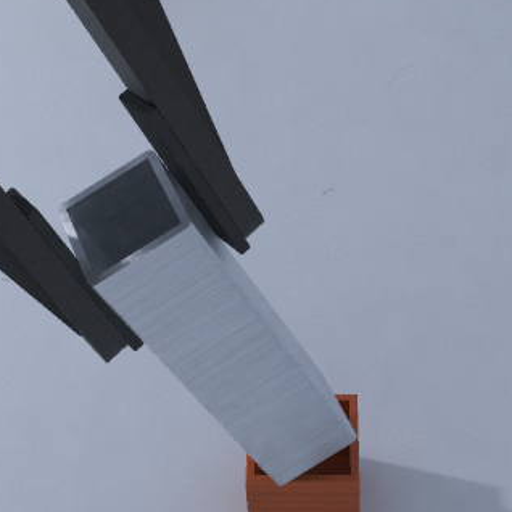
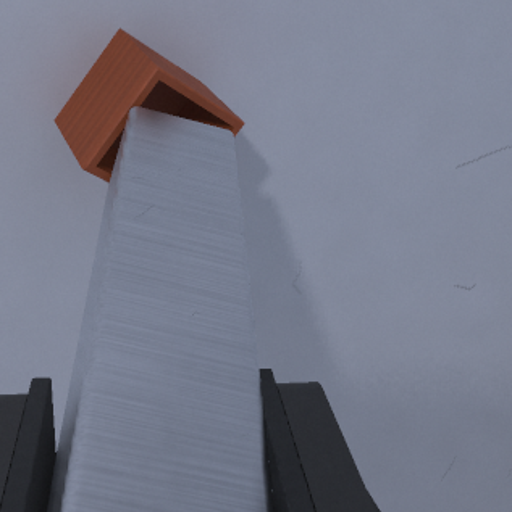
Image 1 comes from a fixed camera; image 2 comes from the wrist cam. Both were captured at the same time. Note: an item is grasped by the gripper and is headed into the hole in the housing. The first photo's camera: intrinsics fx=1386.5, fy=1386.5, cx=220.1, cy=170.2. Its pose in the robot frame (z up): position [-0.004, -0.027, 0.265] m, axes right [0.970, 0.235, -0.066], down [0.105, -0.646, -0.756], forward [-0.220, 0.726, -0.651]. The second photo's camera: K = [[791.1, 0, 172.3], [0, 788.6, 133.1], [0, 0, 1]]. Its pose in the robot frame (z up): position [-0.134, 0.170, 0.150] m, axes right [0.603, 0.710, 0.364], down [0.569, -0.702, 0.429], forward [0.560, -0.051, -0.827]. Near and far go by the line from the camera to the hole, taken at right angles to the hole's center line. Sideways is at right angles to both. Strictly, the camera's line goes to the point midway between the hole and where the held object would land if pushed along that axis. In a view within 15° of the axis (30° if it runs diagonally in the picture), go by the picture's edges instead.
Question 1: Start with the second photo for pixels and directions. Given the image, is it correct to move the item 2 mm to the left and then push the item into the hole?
Not yet. That move goes the wrong way. Tilt the item's rear end 17.8° to the right and 14.2° away from the viewer, pivoting on its leading end. Twist it 23.3° clockwise, as seen from its rear end. Move the item 2 mm to the right. Then push it straight in.

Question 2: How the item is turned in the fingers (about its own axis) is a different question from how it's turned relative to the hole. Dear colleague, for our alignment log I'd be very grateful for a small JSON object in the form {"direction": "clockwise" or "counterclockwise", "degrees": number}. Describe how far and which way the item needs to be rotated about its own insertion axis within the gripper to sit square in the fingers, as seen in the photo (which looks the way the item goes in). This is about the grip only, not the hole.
{"direction": "counterclockwise", "degrees": 16.2}
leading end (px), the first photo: [298, 426]
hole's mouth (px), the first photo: [302, 436]
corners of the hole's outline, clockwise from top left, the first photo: [257, 399], [349, 399], [350, 475], [254, 474]
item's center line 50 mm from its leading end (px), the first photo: [206, 317]
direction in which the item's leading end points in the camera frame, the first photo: [0.39, 0.55, 0.74]
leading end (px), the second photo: [169, 164]
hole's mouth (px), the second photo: [166, 146]
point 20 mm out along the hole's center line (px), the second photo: [208, 197]
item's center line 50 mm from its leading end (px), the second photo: [159, 341]
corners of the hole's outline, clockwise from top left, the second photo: [159, 79], [234, 127], [173, 207], [95, 166]
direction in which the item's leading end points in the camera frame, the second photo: [0.02, -0.43, 0.90]
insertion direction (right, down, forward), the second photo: [-0.36, -0.43, 0.83]
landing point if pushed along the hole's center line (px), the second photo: [159, 151]
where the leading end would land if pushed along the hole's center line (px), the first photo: [299, 442]

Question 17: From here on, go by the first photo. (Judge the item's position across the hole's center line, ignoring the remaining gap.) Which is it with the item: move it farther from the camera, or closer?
Move it farther from the camera, 2 mm.

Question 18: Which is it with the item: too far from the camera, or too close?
Too close to the camera, 2 mm.

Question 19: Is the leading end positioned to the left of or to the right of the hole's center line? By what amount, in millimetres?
left, 1 mm
